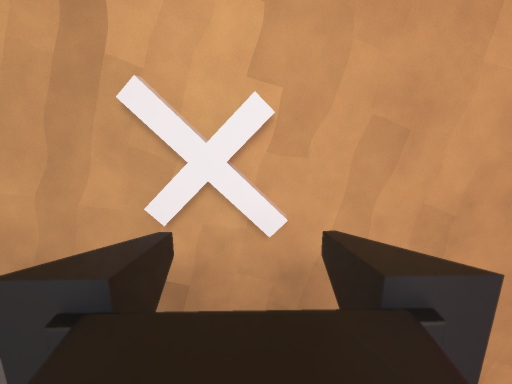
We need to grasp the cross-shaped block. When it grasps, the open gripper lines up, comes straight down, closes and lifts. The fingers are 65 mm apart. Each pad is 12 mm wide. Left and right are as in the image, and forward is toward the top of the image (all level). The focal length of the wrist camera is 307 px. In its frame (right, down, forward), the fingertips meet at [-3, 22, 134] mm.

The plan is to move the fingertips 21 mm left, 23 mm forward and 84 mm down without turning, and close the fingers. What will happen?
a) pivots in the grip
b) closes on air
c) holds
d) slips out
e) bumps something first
c

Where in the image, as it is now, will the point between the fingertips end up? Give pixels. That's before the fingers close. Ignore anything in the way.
[216, 159]
